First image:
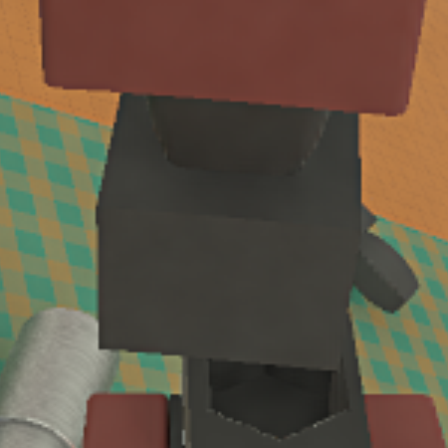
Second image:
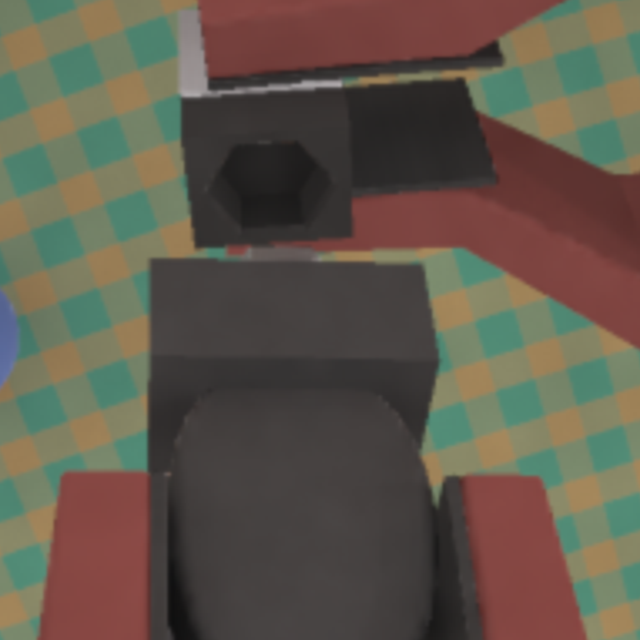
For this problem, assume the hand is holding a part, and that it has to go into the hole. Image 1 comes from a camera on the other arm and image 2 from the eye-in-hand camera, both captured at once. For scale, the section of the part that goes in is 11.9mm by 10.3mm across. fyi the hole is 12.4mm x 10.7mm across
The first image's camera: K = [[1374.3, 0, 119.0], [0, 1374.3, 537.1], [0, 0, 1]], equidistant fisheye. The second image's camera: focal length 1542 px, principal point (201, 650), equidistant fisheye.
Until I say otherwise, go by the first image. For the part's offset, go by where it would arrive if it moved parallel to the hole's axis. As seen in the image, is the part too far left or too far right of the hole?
Too far left
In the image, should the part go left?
No
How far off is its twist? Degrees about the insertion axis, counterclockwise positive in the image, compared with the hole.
-7
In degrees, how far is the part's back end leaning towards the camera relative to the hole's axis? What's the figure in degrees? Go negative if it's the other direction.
0
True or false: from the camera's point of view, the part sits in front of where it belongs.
True
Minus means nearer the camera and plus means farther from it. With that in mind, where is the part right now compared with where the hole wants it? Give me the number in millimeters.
-1 mm
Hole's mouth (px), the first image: (275, 378)
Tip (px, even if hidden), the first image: (225, 298)
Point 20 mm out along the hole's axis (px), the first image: (297, 186)
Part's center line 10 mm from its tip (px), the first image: (233, 197)
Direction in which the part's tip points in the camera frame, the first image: [0.00, 0.61, 0.80]
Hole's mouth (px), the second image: (269, 189)
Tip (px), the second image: (278, 283)
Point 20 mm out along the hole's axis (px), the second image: (281, 329)
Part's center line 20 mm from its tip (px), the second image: (289, 436)
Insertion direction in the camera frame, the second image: [-0.02, -0.83, 0.56]
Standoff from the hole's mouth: 9 mm
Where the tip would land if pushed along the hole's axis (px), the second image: (273, 223)
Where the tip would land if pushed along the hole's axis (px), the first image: (219, 379)
